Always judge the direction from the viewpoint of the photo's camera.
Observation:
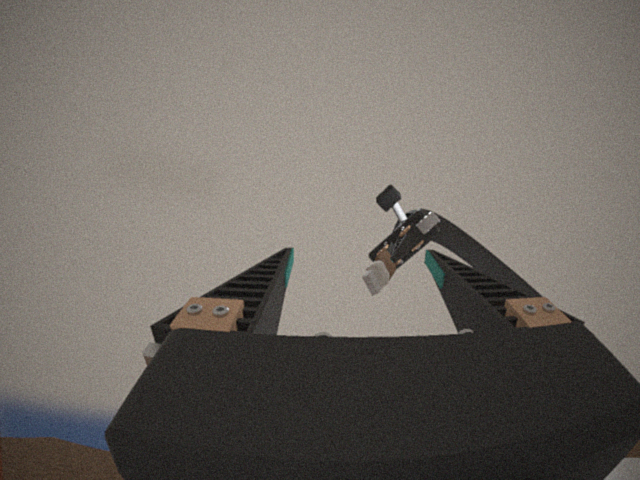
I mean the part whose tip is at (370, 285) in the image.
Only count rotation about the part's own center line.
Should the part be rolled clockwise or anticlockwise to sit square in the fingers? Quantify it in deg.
14° anticlockwise
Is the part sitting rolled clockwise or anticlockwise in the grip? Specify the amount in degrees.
14° clockwise
